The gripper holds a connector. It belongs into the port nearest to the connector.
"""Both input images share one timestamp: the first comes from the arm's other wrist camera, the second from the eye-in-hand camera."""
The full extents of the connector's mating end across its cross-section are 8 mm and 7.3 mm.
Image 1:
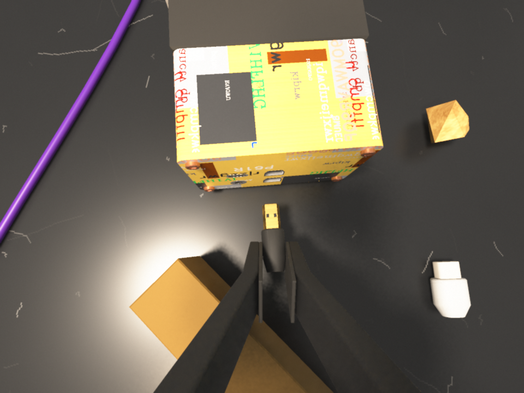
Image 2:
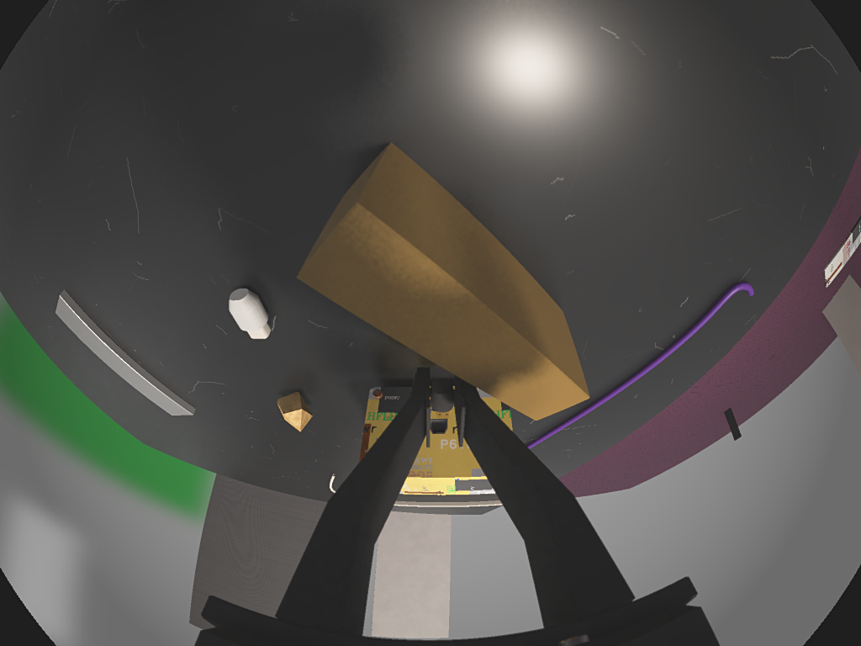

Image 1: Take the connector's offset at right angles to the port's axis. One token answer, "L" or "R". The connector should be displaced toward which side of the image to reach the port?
R
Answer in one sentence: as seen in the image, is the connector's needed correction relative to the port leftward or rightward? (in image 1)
Its needed correction is rightward.
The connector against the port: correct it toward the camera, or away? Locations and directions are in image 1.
toward the camera
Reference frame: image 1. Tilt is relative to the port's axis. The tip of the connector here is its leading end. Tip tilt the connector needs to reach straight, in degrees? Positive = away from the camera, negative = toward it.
-6°
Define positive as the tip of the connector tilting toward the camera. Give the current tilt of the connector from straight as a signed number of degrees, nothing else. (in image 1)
-6
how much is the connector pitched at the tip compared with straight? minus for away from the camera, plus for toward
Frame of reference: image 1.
-6°
